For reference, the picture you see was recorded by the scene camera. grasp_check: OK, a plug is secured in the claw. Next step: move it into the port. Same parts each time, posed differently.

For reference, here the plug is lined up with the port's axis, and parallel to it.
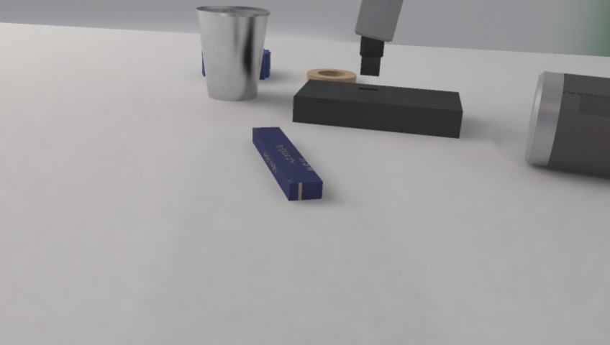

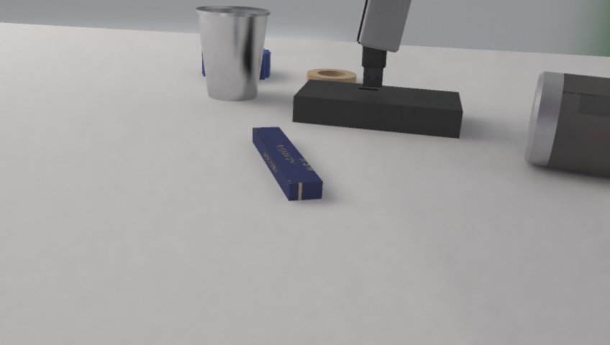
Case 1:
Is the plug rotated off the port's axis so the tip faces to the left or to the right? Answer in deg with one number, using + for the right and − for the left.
1
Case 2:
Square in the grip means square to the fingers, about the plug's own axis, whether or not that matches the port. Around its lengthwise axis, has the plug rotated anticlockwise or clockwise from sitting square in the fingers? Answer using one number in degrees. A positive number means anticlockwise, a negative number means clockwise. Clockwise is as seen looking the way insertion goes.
-8
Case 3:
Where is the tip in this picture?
(372, 86)
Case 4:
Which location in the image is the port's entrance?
(368, 89)
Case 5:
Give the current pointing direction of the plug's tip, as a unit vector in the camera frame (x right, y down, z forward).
[-0.03, 0.94, 0.33]

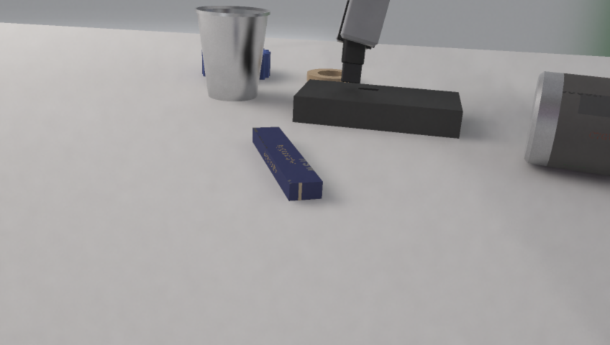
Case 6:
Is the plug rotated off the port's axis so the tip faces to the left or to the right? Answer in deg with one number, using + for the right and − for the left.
-2
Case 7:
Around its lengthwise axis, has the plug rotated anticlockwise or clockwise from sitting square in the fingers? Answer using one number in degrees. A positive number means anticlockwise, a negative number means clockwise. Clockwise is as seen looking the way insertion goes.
5
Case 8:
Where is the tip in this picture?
(350, 82)
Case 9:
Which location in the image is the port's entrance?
(368, 89)
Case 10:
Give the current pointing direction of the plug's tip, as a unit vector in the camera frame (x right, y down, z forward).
[-0.10, 0.99, 0.10]

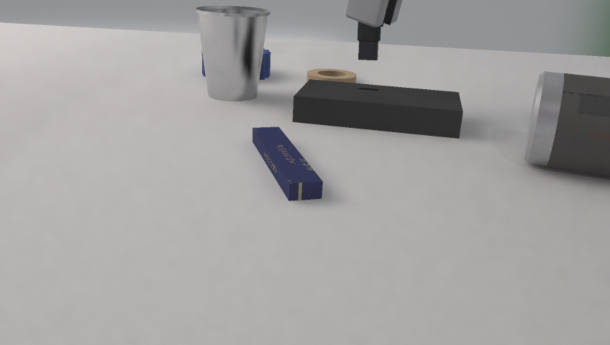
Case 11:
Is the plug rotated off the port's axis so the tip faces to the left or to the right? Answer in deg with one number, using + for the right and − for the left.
2
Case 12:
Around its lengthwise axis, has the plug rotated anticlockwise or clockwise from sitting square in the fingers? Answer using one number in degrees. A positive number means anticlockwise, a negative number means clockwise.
15
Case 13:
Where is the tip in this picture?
(367, 59)
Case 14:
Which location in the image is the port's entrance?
(368, 89)
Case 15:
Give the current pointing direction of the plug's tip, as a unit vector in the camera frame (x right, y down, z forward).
[-0.02, 0.96, 0.27]

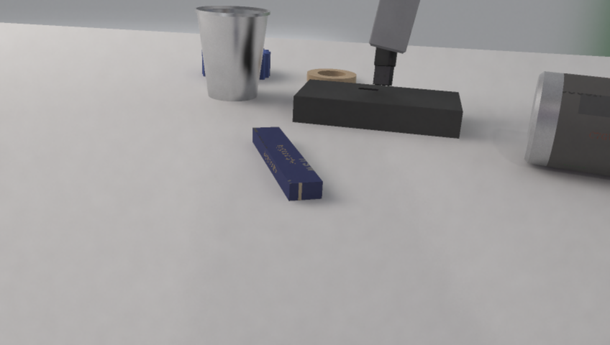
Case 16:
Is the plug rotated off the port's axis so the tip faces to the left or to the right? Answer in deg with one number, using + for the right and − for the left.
-2
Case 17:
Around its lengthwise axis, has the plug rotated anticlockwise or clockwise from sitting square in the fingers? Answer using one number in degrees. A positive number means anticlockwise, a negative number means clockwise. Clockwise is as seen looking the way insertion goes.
-30
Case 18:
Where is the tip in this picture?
(382, 85)
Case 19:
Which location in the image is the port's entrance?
(368, 89)
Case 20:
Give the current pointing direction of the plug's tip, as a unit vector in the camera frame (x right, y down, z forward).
[-0.11, 0.99, 0.10]

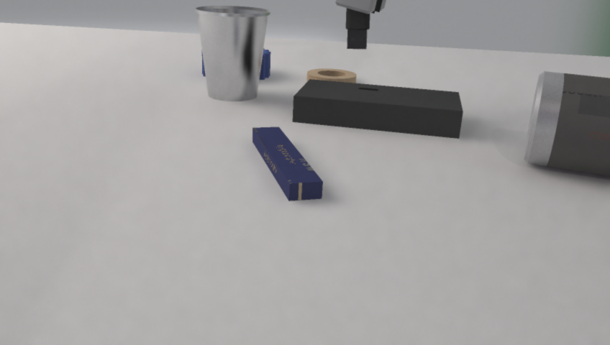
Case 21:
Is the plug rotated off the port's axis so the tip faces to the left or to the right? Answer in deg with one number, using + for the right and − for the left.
2
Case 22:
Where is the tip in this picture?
(356, 49)
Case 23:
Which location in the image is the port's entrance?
(368, 89)
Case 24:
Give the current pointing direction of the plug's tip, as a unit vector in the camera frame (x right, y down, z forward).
[-0.02, 0.98, 0.20]

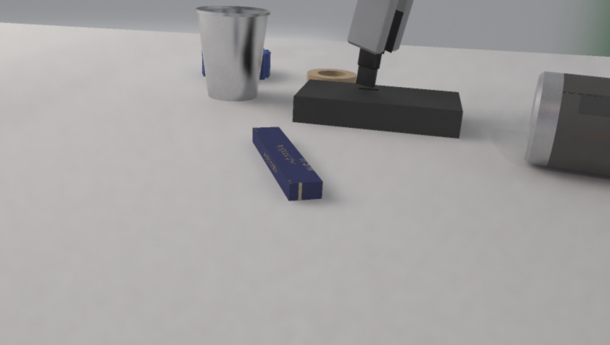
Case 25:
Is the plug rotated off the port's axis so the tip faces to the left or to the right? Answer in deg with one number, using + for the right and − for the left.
-5
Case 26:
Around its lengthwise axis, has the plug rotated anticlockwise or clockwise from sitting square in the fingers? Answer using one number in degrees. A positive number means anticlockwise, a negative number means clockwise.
8
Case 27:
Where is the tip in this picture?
(365, 85)
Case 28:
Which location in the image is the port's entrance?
(368, 89)
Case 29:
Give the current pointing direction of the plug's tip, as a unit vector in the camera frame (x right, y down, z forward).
[-0.13, 0.92, 0.37]

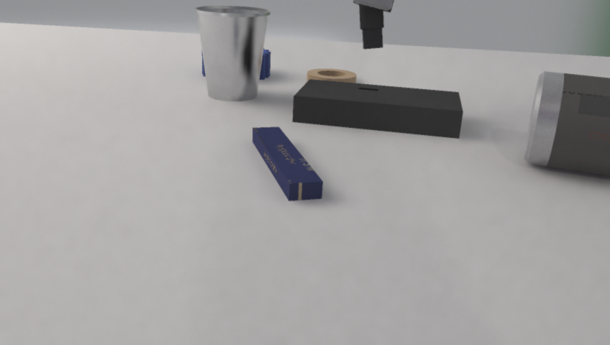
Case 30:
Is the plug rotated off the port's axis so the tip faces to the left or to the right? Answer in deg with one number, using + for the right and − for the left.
8
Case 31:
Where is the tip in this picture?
(373, 48)
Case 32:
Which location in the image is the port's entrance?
(368, 89)
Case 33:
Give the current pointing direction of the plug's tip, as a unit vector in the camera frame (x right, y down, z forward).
[0.08, 0.96, 0.28]
